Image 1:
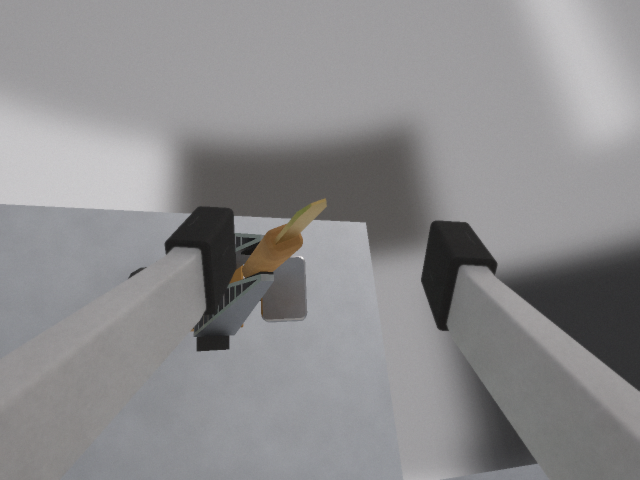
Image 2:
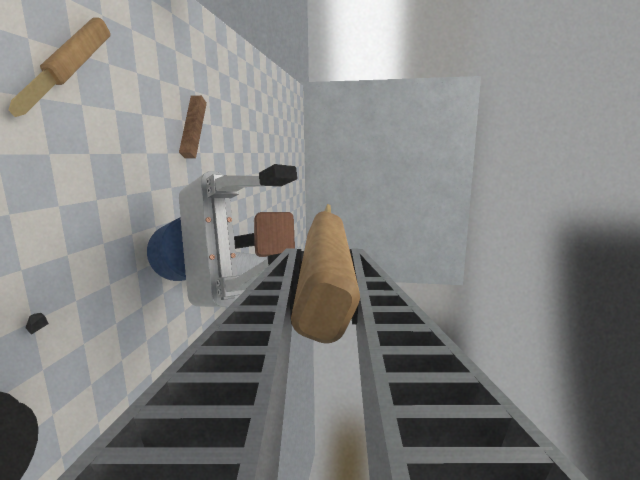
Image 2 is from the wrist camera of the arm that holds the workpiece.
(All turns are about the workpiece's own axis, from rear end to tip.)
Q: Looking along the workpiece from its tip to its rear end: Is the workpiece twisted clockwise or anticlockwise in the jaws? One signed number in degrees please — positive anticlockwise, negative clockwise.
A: +23
